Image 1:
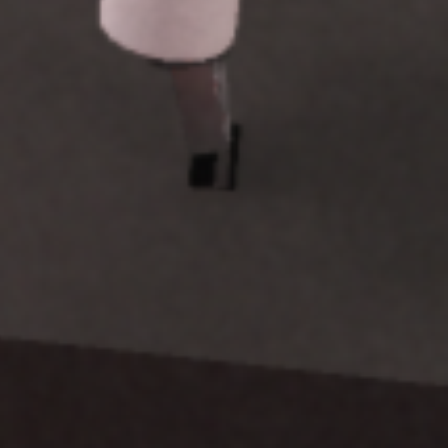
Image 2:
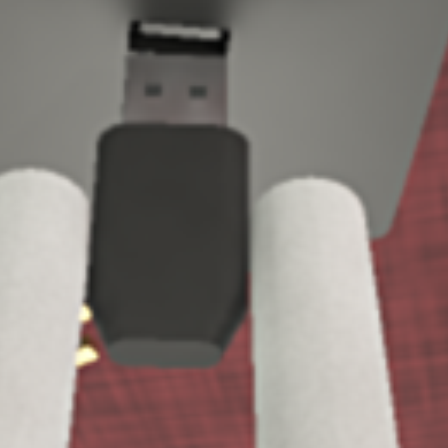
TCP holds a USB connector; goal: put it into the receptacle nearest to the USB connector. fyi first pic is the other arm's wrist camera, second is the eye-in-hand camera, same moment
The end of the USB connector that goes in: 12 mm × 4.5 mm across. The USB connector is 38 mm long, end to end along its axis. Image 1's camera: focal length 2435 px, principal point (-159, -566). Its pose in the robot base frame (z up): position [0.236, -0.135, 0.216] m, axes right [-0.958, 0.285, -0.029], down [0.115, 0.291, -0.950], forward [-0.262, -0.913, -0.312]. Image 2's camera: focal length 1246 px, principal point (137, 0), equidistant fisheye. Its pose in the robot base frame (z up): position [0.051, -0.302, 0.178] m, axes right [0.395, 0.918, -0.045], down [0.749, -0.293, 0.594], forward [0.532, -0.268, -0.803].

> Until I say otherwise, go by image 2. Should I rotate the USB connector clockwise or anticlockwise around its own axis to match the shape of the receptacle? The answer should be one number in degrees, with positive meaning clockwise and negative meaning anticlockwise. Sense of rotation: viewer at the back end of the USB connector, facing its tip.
5
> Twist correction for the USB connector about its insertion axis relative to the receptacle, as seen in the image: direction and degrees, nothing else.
clockwise 5°
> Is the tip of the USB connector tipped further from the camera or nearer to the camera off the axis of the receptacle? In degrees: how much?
11° nearer
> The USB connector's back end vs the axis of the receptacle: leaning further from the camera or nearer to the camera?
further
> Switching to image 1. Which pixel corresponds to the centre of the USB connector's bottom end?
(208, 121)
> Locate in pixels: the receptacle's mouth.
(214, 154)
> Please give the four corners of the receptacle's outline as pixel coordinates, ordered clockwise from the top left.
(195, 119), (241, 123), (235, 191), (187, 187)
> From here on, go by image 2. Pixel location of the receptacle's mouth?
(178, 40)
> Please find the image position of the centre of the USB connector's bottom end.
(176, 65)
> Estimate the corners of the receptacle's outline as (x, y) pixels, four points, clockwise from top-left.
(129, 19), (232, 29), (226, 61), (126, 51)
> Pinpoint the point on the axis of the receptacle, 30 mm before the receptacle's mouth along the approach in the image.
(172, 218)
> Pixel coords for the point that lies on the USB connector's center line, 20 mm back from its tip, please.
(171, 206)
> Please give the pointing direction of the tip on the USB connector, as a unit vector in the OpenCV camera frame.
[0.05, -0.74, 0.67]
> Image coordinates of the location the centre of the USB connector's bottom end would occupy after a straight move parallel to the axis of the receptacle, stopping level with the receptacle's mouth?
(177, 44)
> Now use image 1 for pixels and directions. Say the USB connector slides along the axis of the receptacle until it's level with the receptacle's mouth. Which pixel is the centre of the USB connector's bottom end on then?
(208, 153)
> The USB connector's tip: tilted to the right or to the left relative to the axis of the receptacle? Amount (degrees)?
11° right
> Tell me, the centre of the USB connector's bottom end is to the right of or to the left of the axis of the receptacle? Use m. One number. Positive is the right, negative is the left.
-0.0007
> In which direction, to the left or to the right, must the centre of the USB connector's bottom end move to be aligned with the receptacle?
right
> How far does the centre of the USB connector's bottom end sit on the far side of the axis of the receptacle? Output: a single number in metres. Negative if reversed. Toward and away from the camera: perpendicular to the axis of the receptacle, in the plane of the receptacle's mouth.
0.0001
